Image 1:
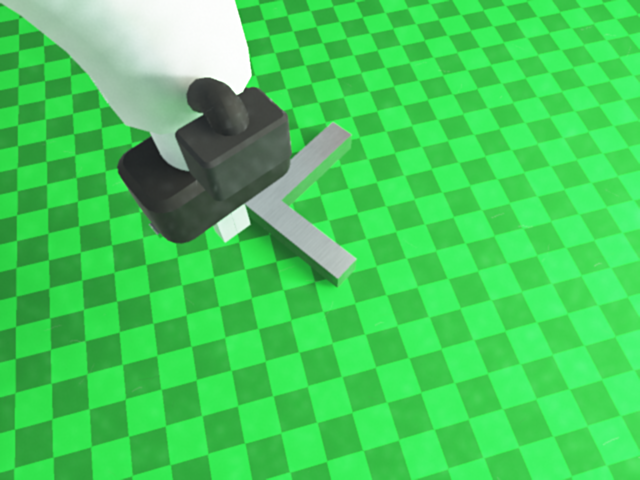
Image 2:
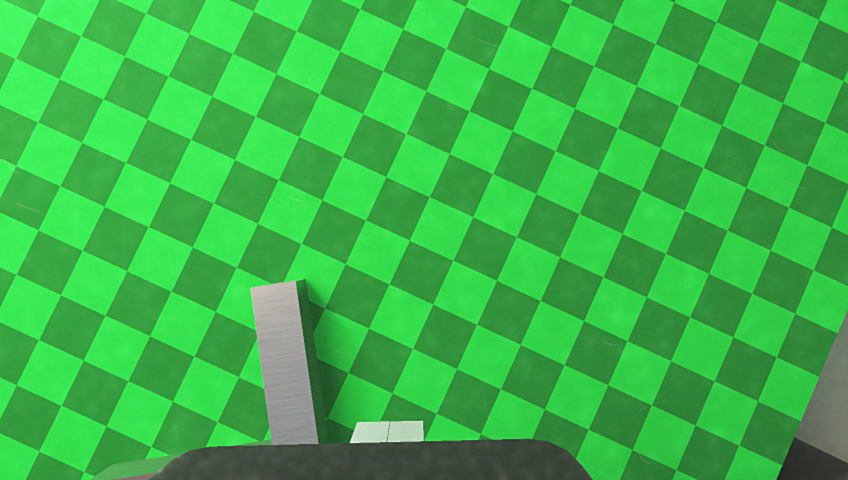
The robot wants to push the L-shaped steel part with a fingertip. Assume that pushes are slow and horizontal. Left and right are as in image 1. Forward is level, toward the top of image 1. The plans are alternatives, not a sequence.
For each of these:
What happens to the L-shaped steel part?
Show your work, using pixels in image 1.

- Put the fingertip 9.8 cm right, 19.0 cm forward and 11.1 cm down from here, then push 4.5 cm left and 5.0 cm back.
Center of mass: (303, 201)
Path: (353, 123) to (312, 161)
Looking along the push, its line passes 2.5 cm right of the center of mass.
Pushing on the right turns it counterclockwise.
Answer: It slides, and turns counterclockwise by about 10° (seen from above).

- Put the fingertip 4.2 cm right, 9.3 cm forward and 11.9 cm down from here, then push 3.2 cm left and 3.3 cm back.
Center of mass: (303, 201)
Path: (301, 203) to (268, 231)
Looking along the push, its line passes 0.2 cm right of the center of mass.
That leaves almost no lever to turn it.
Answer: It slides along with almost no turn.

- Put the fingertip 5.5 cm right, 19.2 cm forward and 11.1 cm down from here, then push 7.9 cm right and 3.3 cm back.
Center of mass: (303, 201)
Path: (314, 121) to (388, 145)
Looking along the push, its line passes 9.6 cm left of the center of mass.
Pushing on the left turns it clockwise.
Answer: It slides, and turns clockwise by about 30° (seen from above).

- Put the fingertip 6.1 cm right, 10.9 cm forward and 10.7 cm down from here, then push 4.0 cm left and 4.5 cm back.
Center of mass: (303, 201)
Path: (319, 183) to (277, 222)
Looking along the push, its line passes 0.1 cm left of the center of mass.
That leaves almost no lever to turn it.
Answer: It slides along with almost no turn.
